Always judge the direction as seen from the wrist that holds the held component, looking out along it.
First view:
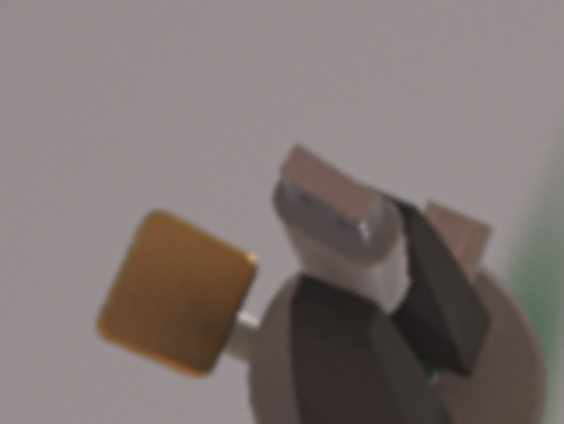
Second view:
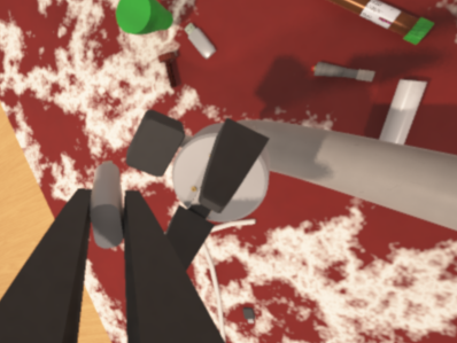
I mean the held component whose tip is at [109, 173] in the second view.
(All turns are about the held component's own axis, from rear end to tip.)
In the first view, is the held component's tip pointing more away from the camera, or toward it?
Toward

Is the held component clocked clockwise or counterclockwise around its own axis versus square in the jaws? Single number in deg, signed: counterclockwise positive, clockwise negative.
10.4

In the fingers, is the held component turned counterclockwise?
Yes
